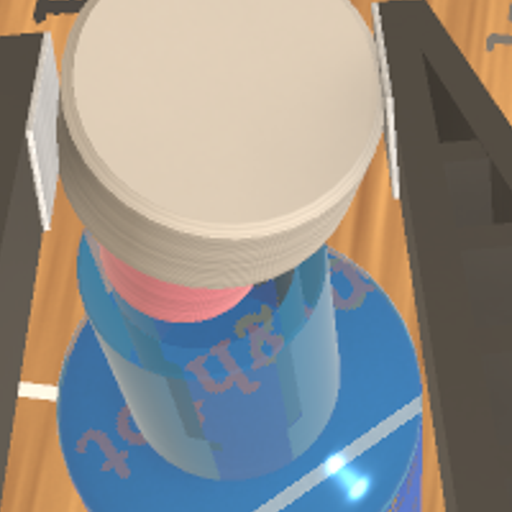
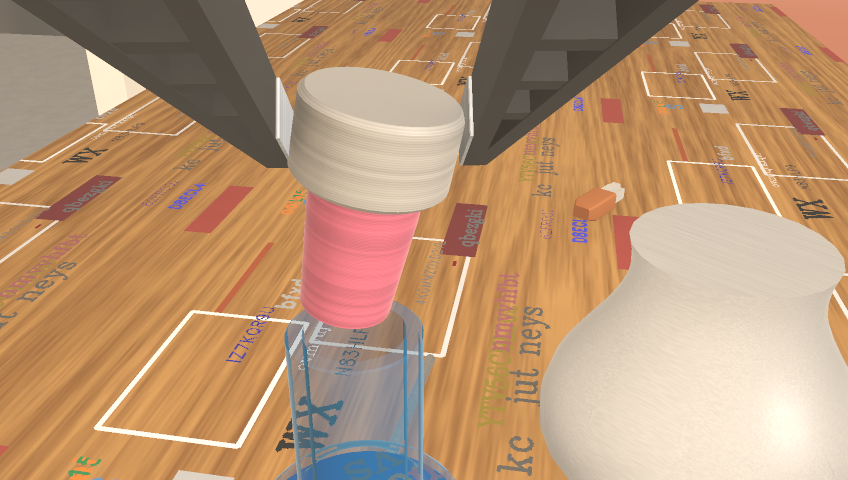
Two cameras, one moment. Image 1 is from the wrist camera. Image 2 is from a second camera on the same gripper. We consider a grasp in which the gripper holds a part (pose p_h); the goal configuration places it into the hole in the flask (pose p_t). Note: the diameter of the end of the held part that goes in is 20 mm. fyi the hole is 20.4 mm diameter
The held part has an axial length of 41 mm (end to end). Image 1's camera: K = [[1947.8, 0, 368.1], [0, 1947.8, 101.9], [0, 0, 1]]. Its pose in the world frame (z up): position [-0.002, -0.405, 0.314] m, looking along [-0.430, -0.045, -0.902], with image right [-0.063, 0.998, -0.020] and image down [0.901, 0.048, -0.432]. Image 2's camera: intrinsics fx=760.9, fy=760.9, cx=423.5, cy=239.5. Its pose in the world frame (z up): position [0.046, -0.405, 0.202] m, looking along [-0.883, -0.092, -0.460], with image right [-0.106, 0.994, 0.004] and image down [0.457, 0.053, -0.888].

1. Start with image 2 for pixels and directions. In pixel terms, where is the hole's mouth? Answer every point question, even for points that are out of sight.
[354, 330]

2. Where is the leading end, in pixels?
[345, 301]

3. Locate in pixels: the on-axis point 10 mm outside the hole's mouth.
[352, 286]

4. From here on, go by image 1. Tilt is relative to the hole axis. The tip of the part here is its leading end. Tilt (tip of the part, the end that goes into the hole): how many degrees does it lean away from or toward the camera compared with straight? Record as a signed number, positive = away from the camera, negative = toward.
5°

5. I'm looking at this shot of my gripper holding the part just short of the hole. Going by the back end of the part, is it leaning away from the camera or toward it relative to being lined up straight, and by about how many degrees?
Toward the camera, 5°

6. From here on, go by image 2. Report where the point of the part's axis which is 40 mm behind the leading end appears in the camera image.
[382, 101]

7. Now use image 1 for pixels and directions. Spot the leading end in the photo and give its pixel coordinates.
[182, 243]

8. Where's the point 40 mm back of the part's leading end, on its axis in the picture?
[225, 85]

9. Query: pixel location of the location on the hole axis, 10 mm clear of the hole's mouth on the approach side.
[192, 223]

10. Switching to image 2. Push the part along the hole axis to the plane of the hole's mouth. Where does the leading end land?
[347, 333]

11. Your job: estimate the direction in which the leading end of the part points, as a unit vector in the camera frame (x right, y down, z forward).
[-0.20, 0.85, 0.48]

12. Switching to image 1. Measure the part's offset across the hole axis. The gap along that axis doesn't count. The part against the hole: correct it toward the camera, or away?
away

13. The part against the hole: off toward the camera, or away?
toward the camera

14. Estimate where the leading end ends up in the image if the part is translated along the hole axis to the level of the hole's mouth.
[189, 269]

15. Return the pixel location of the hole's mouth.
[201, 258]

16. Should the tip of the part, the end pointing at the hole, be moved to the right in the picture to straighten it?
Yes

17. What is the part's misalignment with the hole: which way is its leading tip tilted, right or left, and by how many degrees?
Left, 11 degrees

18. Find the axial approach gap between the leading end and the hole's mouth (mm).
7 mm

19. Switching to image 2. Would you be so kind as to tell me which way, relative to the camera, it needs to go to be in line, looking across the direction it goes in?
Away from the camera

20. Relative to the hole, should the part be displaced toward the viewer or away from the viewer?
Away from the viewer
